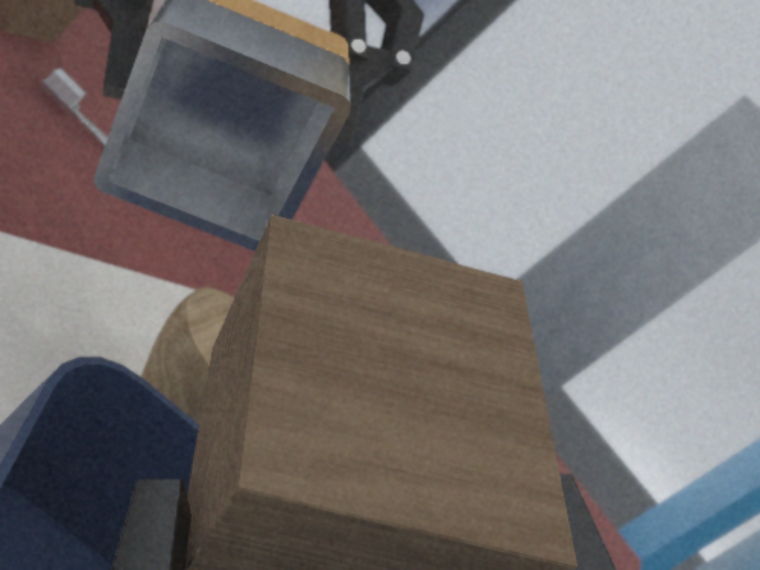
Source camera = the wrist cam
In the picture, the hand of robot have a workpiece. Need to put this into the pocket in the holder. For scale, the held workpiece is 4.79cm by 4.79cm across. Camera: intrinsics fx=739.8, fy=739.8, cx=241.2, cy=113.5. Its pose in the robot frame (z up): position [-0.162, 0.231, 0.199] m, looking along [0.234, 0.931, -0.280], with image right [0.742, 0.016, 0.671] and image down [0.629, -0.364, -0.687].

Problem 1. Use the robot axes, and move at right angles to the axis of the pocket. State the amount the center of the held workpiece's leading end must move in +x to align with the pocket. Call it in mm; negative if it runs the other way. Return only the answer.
-29.7
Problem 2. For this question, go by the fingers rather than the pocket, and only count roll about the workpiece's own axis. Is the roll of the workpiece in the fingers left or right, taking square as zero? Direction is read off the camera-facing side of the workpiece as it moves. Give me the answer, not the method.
Right
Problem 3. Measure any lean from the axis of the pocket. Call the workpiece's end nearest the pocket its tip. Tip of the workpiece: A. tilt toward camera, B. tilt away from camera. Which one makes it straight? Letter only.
B
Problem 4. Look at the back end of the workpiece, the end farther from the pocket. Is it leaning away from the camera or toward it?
Away
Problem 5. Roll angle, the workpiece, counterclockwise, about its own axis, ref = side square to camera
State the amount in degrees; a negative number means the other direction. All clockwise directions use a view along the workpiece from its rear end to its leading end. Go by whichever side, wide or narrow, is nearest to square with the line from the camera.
-20
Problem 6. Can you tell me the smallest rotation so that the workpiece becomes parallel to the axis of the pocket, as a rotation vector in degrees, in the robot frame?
[-11, 1, -9]
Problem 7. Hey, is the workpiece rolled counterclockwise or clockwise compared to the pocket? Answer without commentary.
Counterclockwise
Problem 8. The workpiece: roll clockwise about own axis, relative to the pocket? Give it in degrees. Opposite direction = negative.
-6
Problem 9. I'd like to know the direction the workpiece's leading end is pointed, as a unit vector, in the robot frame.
[-0.15, 0.93, 0.33]
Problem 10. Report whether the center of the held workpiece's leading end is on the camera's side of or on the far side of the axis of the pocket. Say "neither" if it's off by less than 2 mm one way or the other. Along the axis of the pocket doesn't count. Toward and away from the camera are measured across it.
neither
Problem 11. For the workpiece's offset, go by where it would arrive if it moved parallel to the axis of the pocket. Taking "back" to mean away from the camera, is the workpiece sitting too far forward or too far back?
too far back
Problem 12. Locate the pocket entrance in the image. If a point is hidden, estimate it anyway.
x=216, y=146
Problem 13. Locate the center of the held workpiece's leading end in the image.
x=352, y=316
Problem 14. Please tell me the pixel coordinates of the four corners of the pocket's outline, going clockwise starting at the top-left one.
x=161, y=36, x=334, y=107, x=264, y=242, x=107, y=181
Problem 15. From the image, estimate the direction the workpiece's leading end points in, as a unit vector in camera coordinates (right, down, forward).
[0.12, -0.66, 0.74]
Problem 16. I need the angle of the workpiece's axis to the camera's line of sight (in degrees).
56°
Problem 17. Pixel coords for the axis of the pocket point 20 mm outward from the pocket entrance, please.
x=204, y=186
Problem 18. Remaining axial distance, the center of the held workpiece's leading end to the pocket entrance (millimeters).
58.0 mm
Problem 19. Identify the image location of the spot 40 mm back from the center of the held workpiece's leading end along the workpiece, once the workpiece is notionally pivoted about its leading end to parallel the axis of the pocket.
x=358, y=496
